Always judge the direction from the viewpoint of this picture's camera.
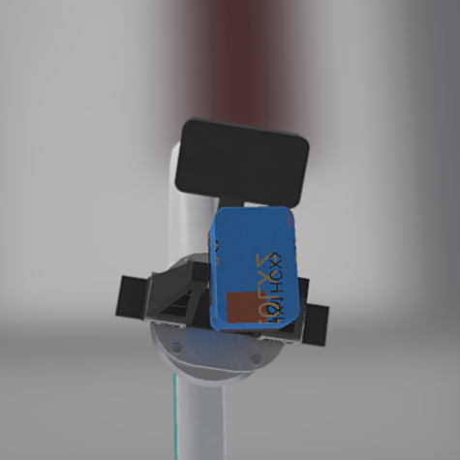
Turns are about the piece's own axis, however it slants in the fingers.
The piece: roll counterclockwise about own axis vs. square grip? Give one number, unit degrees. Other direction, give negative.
9.8
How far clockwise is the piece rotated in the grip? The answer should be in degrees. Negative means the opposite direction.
-9.8
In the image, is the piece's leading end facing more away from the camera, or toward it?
Toward
